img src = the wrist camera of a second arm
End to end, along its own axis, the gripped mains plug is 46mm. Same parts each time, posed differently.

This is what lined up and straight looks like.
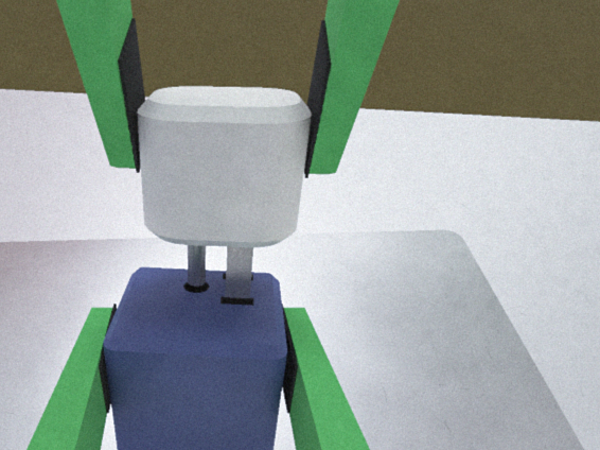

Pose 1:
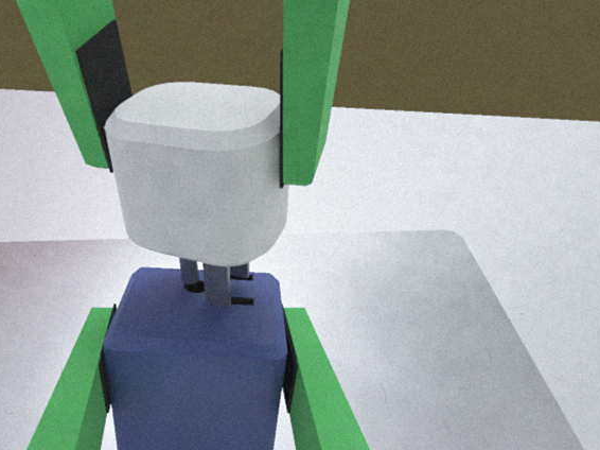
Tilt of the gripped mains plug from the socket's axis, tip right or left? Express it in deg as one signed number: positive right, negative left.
4
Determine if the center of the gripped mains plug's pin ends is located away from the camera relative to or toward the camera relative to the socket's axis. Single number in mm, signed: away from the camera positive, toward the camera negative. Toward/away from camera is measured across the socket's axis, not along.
-1

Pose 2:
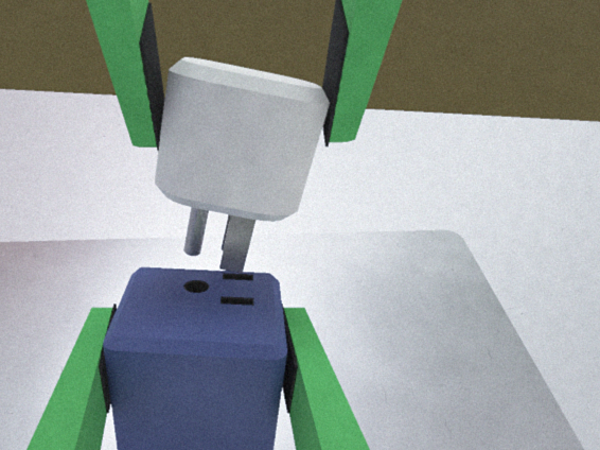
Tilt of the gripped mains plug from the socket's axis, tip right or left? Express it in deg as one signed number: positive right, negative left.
-10
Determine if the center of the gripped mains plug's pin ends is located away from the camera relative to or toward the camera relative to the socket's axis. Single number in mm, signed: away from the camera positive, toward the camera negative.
7

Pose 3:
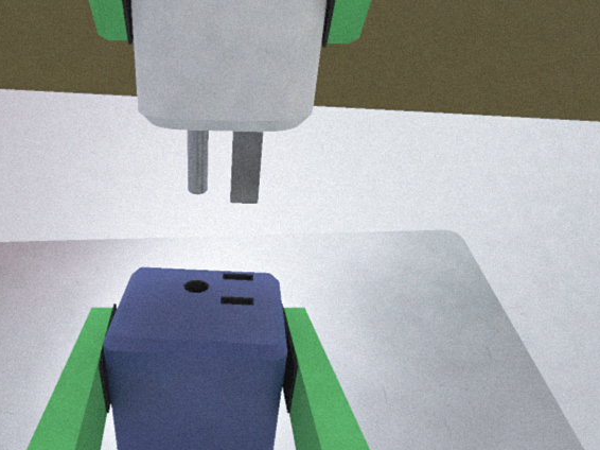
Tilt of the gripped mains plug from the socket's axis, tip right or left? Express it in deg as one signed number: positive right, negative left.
0

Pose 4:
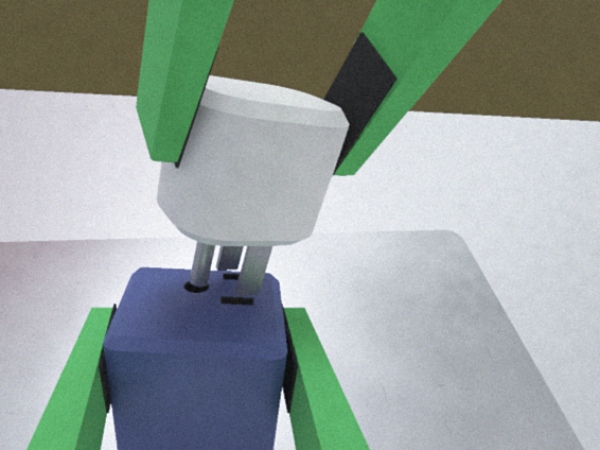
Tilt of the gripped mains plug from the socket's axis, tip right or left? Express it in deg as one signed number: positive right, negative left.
-10
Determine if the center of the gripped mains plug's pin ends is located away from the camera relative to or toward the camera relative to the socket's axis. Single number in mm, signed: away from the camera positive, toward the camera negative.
-2

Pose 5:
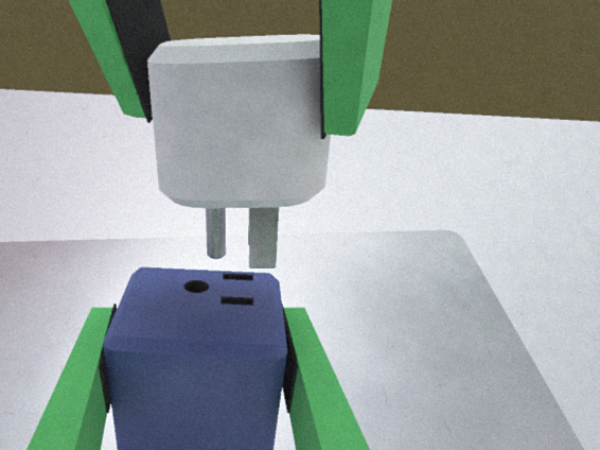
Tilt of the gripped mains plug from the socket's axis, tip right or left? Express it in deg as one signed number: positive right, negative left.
3
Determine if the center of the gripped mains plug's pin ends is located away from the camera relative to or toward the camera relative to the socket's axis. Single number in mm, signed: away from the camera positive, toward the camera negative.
-4

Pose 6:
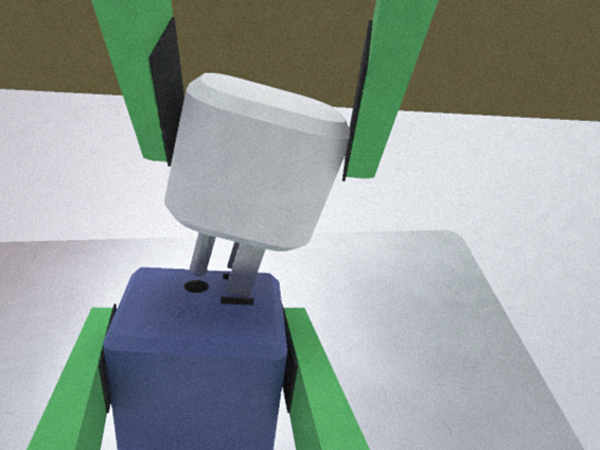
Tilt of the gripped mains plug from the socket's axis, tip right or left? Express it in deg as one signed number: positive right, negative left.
-13
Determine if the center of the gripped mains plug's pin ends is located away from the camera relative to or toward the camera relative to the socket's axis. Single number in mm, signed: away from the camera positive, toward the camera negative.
2

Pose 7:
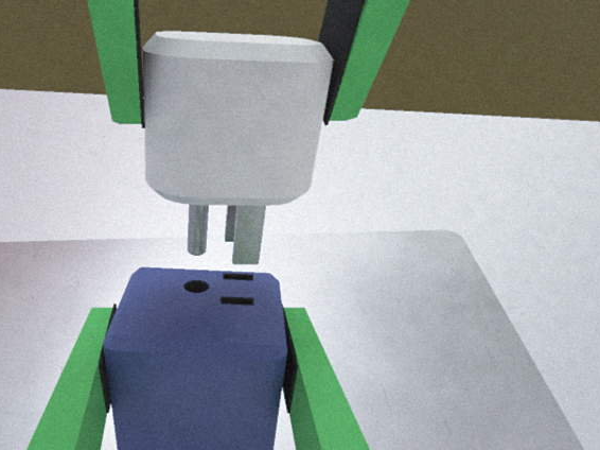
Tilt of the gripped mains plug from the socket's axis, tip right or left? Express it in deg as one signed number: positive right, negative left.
-2
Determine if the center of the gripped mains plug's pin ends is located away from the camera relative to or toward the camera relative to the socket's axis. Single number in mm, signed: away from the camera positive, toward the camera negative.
-3
